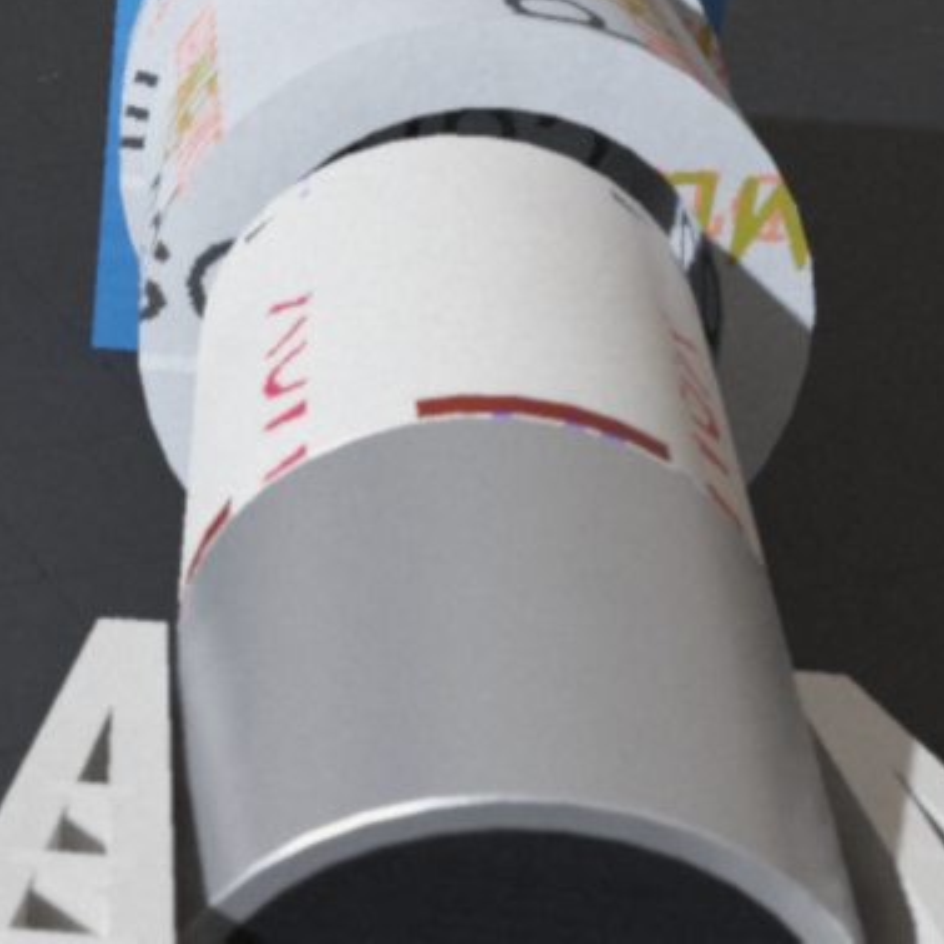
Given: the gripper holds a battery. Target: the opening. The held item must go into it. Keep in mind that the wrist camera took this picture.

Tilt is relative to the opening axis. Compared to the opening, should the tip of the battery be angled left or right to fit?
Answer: Left.
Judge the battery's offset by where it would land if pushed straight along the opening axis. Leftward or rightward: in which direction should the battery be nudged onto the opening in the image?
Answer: Rightward
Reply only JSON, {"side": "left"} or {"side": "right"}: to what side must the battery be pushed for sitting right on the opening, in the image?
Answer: {"side": "right"}
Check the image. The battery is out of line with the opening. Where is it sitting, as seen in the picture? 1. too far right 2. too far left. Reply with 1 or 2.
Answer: 2
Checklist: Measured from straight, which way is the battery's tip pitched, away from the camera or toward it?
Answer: The tip is pitched 6° toward the camera.
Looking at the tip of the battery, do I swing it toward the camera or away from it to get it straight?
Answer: Away
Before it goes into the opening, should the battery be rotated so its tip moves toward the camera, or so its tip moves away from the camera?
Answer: It should be rotated so its tip moves away from the camera.
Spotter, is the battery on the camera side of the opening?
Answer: Yes
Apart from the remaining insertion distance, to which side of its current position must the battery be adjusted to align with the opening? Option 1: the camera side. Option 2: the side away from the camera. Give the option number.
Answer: 2
